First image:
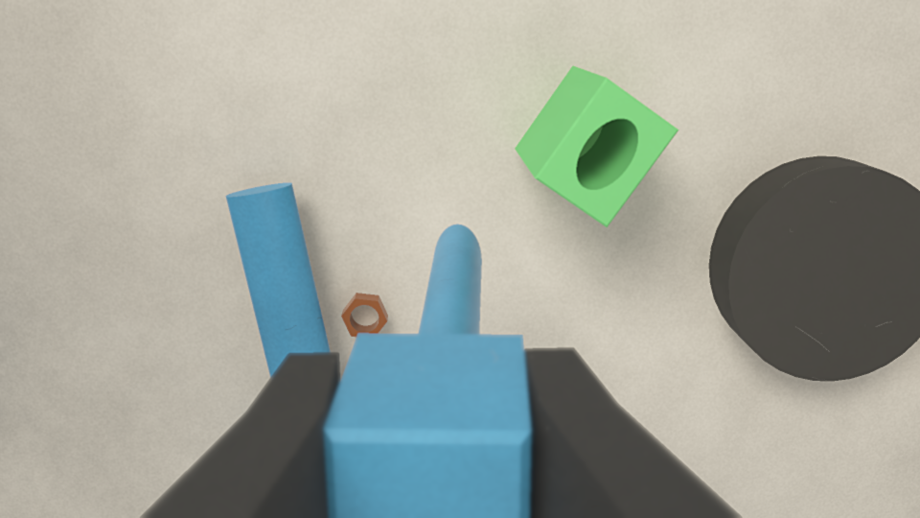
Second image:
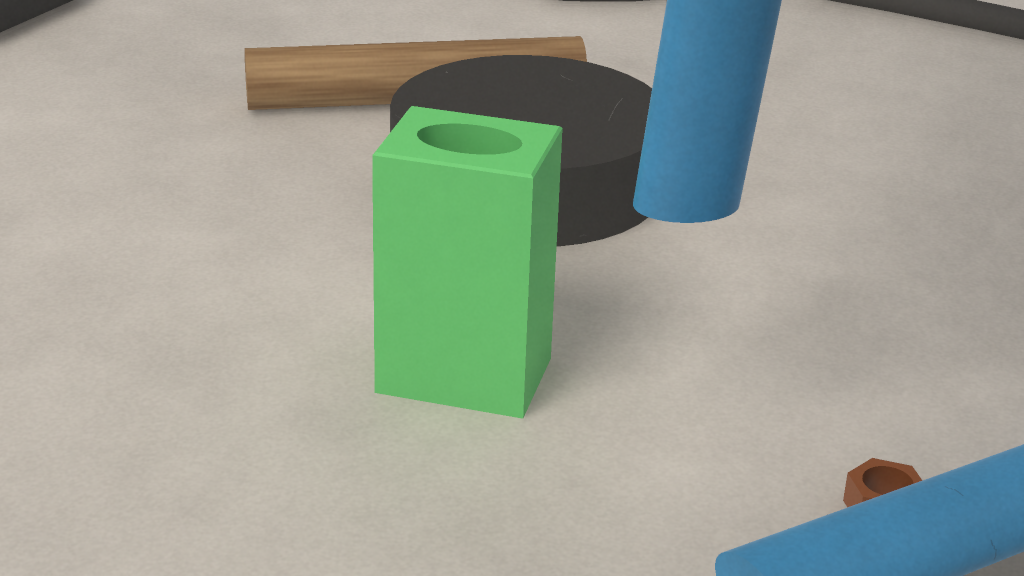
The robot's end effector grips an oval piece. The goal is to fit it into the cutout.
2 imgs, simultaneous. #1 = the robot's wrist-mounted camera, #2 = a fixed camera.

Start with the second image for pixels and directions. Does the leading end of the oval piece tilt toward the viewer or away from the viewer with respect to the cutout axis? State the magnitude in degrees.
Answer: away, 2.8 degrees

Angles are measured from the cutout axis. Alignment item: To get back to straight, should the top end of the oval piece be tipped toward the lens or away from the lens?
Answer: The top end should be tipped 2.8° away from the lens.

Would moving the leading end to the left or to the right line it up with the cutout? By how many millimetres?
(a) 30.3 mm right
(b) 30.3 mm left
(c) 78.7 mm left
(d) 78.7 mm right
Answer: b

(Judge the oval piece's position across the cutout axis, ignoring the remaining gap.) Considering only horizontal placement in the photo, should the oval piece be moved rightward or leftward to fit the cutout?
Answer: It should be moved leftward.

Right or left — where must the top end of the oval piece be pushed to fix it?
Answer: It must be pushed to the left.

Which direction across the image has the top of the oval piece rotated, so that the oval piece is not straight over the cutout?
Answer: Right

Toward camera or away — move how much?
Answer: 18.4 mm away from the camera.

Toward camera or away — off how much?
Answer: 18.4 mm toward the camera.

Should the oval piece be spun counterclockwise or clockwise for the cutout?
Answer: Clockwise
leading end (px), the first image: (457, 261)
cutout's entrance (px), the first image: (607, 154)
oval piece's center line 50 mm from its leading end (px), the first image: (445, 370)
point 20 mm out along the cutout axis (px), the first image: (630, 172)
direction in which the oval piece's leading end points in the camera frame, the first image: [0.03, -0.31, 0.95]
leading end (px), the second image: (686, 204)
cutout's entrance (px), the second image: (469, 138)
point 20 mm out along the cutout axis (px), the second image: (472, 5)
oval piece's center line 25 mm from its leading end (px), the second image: (718, 31)
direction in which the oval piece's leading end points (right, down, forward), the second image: [-0.11, 0.84, 0.54]
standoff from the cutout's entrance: 0.7 mm
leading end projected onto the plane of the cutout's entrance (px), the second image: (686, 208)
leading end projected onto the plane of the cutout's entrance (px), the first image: (457, 260)
